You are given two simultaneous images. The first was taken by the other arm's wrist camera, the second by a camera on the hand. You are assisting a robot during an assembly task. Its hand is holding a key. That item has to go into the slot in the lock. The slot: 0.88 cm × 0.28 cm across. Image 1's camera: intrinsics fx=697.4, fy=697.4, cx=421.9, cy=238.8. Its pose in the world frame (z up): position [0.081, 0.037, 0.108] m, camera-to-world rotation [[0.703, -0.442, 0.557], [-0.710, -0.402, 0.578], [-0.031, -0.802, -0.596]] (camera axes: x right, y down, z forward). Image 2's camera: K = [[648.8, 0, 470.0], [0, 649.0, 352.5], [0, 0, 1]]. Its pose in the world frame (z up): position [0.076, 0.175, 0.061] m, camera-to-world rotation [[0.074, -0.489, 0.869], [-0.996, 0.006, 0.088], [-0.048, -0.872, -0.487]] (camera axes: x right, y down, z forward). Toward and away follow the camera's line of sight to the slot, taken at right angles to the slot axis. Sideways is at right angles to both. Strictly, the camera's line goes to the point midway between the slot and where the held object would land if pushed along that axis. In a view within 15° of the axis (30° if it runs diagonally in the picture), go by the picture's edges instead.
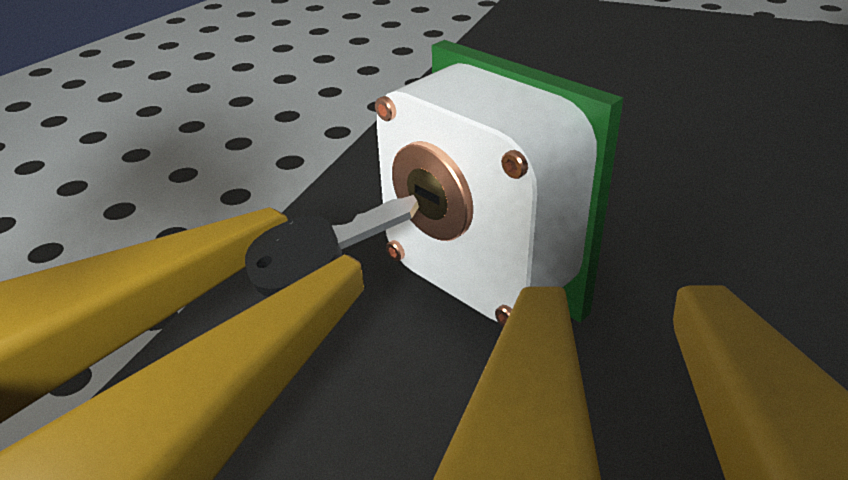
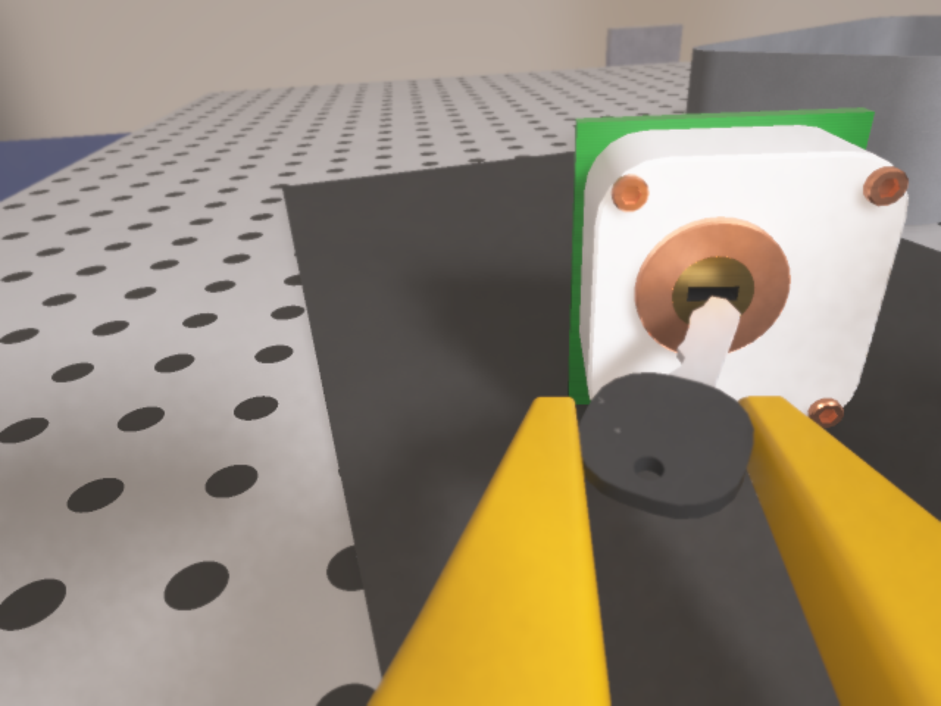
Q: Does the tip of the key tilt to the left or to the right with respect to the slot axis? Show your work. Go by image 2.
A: Tip at (718, 303)
30 mm back along its center line: (668, 424)
If it were straight, that would be at (776, 398)
The difference has a component of 107.3 px to the left
At about 7.48 px/mm, that's 107.3 / 7.48 = 14.3 mm
Its back end leans asin(14.3 / 30) = 28° that way, so its tip points to the right
Answer: right
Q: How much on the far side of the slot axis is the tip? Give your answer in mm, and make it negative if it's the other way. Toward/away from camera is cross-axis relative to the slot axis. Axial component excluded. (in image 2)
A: 0.0
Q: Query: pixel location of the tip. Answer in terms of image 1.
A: (416, 200)
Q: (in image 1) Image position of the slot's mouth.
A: (426, 194)
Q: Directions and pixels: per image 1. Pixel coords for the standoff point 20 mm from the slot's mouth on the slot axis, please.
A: (367, 229)
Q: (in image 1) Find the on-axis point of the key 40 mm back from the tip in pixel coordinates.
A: (266, 266)
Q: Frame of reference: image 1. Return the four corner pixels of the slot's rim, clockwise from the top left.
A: (414, 183), (439, 196), (439, 205), (414, 192)
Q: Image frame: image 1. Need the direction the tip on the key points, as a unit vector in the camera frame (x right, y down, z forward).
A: [0.91, -0.40, 0.11]
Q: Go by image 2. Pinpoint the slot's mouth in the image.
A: (712, 293)
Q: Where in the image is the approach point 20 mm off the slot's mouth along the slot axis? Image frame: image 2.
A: (745, 347)
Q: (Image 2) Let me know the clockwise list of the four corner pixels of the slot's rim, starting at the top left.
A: (688, 287), (739, 286), (737, 300), (686, 301)
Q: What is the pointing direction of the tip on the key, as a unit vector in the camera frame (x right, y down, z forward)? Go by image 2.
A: [0.47, -0.63, 0.61]
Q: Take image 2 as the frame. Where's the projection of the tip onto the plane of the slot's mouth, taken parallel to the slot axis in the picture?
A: (712, 294)
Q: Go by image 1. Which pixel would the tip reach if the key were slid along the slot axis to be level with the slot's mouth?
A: (426, 194)
